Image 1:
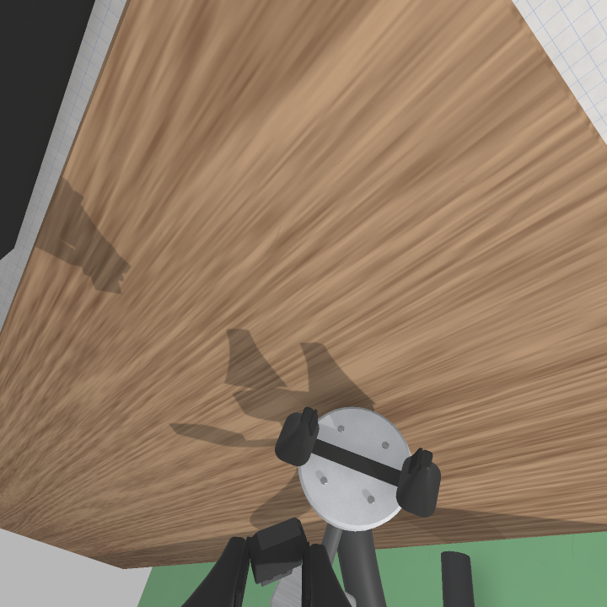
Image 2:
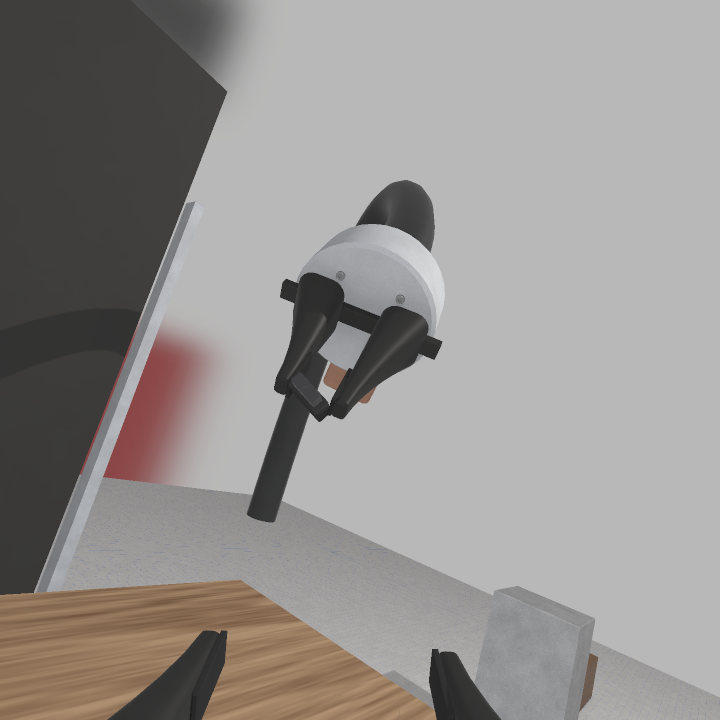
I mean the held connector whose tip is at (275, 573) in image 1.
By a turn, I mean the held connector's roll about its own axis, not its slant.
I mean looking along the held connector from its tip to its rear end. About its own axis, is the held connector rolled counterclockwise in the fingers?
no
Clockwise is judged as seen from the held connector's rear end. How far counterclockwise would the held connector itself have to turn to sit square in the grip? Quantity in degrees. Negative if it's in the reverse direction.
-24.5
